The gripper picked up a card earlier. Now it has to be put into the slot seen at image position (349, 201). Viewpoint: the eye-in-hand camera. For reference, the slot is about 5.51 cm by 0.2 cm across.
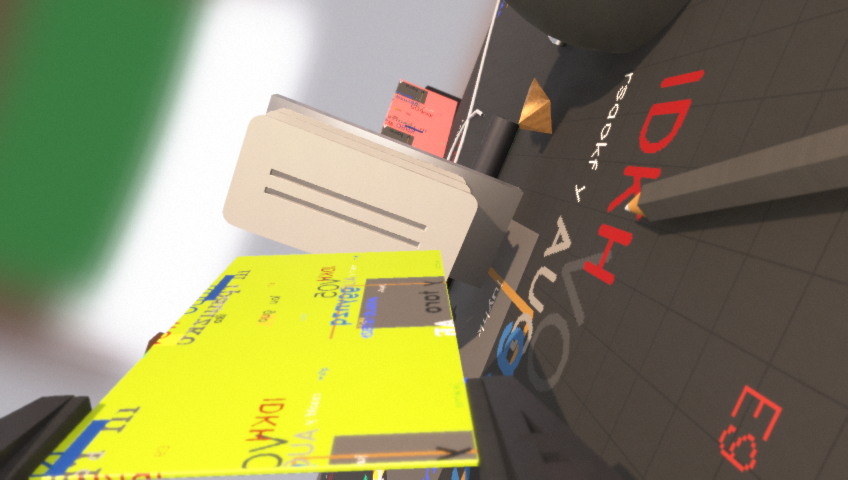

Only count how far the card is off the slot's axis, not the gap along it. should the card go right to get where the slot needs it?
no

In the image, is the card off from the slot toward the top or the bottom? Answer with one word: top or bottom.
bottom

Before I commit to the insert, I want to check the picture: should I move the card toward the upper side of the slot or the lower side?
Move it toward the upper side in the picture.

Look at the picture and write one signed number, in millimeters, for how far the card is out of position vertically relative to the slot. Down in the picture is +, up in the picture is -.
+5.2 mm

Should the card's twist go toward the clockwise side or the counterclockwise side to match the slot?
clockwise
